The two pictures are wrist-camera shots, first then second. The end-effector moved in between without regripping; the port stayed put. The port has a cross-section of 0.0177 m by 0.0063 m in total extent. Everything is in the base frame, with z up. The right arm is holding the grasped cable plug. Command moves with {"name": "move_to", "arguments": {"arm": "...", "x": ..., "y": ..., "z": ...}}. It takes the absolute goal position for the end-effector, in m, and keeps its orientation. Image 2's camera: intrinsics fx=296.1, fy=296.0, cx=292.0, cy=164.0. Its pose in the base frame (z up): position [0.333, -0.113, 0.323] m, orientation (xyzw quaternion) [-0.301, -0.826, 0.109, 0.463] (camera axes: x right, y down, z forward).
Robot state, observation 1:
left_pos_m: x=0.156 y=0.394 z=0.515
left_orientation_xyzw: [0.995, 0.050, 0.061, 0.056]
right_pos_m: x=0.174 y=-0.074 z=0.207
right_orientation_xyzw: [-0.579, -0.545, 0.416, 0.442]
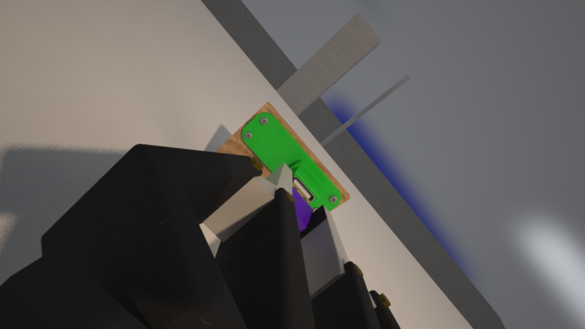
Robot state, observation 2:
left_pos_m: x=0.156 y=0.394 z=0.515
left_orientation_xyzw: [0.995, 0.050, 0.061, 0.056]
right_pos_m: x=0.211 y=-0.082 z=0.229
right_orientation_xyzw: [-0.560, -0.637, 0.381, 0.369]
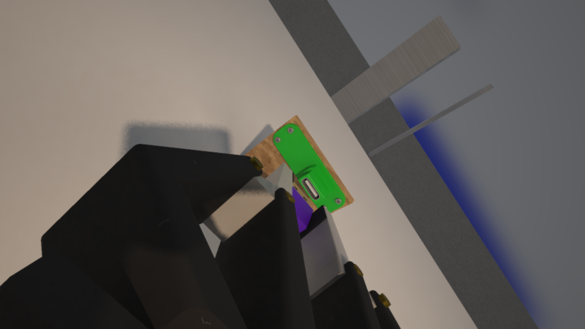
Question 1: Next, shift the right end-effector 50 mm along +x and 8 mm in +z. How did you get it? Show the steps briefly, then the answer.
Now at x=0.211 y=-0.082 z=0.229
Move by x=0.050 y=0.000 z=0.008
x: 0.211 + 0.050 = 0.261
y: -0.082 + 0.000 = -0.082
z: 0.229 + 0.008 = 0.237
=> {"name": "move_to", "arguments": {"arm": "right", "x": 0.261, "y": -0.082, "z": 0.237}}
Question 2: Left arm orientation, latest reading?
[0.995, 0.050, 0.061, 0.056]
